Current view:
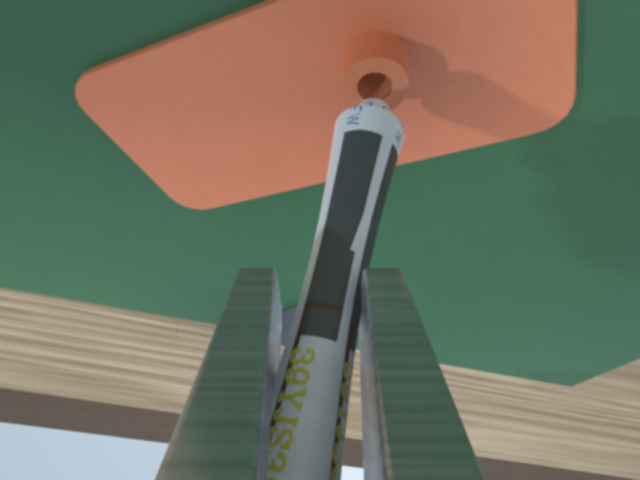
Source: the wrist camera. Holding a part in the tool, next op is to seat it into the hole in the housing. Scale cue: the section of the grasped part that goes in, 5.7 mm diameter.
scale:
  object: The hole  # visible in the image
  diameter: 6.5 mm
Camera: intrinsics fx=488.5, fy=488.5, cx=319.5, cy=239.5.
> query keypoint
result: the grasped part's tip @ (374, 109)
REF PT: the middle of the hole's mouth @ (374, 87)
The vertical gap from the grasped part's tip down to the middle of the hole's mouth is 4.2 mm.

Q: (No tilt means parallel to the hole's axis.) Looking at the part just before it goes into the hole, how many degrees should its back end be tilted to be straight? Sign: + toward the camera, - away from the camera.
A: +3°
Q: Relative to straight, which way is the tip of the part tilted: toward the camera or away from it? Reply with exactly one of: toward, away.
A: toward
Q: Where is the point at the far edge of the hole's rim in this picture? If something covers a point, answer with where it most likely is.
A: (374, 101)
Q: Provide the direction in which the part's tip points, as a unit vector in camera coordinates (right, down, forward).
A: [0.21, -0.84, 0.50]
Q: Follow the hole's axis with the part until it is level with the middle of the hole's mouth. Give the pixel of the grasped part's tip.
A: (374, 94)
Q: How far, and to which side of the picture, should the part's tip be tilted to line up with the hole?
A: 10° to the left
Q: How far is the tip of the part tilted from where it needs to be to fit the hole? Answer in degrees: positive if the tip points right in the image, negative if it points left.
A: +10°
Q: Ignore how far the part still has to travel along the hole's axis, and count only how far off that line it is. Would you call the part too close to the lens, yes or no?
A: No
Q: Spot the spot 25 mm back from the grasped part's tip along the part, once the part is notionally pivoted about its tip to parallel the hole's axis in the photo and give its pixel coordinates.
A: (375, 219)
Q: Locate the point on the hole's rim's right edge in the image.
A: (392, 86)
